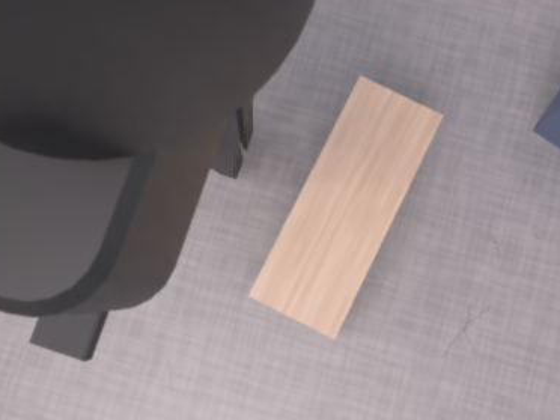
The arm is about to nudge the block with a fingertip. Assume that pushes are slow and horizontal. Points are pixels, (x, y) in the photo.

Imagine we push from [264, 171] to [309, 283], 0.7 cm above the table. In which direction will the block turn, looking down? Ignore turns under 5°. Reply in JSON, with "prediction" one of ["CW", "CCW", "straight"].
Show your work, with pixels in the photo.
In the photo, it goes mostly down.
The center of mass is at [346, 209].
The push's line passes left of the center of mass.
Pushing down, left of the center of mass, turns it counterclockwise.
Answer: {"prediction": "CCW"}
